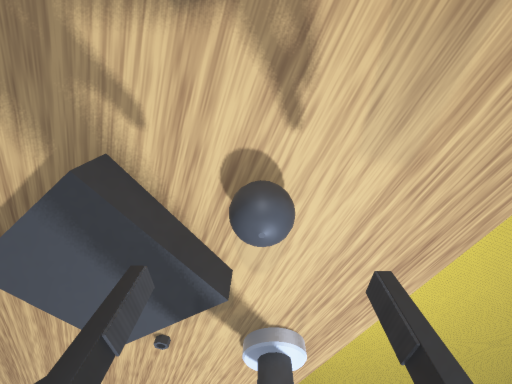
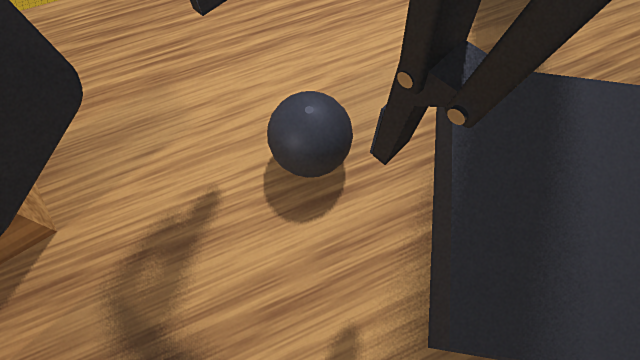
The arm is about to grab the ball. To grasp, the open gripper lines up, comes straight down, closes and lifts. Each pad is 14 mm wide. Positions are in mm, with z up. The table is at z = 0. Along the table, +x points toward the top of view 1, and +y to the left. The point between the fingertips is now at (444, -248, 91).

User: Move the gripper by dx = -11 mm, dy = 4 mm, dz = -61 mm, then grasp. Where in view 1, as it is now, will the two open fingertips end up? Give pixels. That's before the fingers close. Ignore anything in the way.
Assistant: (188, 216) and (320, 218)

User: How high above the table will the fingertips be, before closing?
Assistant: 30 mm

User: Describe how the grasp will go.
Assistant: It's held firmly, and lifts cleanly.
